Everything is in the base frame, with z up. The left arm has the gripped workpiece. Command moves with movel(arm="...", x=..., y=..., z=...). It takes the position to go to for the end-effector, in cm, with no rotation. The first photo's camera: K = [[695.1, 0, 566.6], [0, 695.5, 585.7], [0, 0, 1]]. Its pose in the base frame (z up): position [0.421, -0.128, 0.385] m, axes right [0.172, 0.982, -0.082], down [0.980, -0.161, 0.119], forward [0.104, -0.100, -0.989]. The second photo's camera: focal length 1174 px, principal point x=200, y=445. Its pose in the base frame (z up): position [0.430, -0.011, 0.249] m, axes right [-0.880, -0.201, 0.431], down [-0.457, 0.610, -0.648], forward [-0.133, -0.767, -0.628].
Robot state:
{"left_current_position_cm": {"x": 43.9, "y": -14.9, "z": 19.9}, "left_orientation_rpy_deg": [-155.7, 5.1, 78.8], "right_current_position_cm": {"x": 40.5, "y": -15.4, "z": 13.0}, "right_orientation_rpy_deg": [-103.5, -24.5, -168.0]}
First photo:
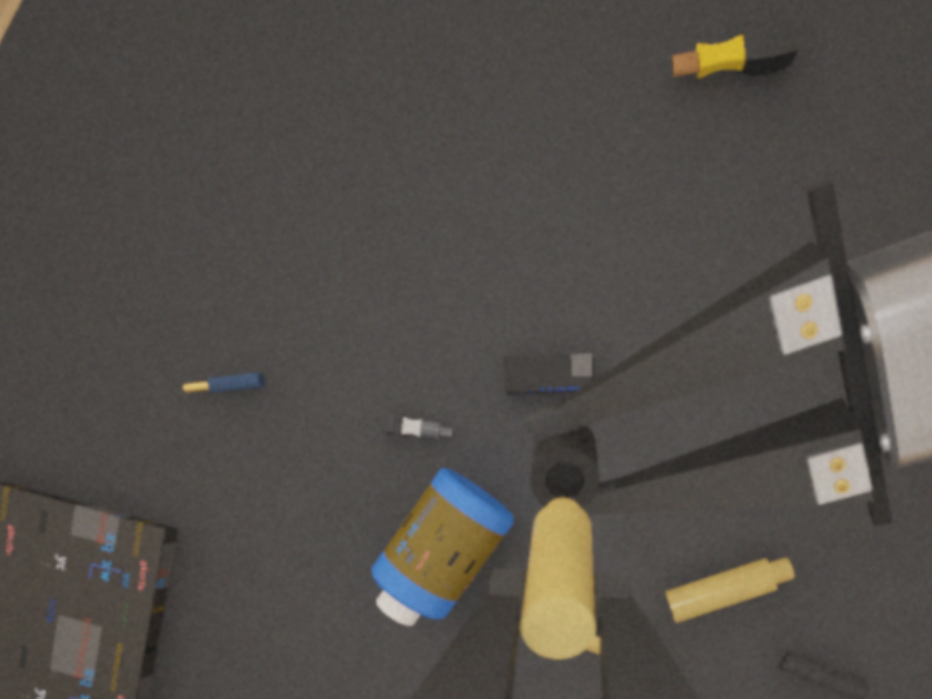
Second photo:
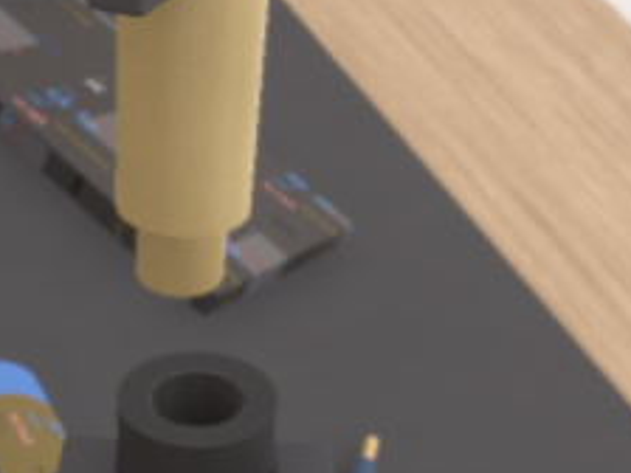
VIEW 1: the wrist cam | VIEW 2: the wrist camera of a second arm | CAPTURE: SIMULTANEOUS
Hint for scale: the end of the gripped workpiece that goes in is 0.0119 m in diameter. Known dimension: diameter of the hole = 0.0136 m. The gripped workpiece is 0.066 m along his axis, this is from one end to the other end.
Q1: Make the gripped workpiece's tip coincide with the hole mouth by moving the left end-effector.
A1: movel(arm="left", x=42.8, y=-14.8, z=18.3)

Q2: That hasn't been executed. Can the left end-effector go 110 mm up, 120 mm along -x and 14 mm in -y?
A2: movel(arm="left", x=31.9, y=-16.3, z=30.9)
